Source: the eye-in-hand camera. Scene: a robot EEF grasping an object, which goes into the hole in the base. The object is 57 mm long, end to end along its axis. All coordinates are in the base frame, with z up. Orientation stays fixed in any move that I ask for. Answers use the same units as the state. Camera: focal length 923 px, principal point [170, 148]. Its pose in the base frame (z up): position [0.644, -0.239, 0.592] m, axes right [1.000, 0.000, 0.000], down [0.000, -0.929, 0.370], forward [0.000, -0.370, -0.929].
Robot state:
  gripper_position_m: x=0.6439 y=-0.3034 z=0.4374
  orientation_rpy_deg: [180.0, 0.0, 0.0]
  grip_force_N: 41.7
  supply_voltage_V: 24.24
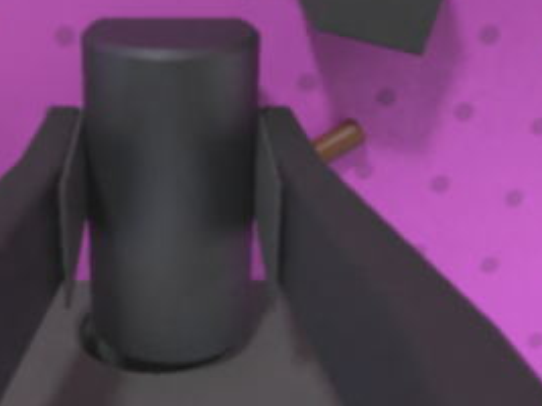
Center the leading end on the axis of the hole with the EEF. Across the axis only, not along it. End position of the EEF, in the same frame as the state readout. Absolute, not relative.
x=0.6413 y=-0.3034 z=0.4336
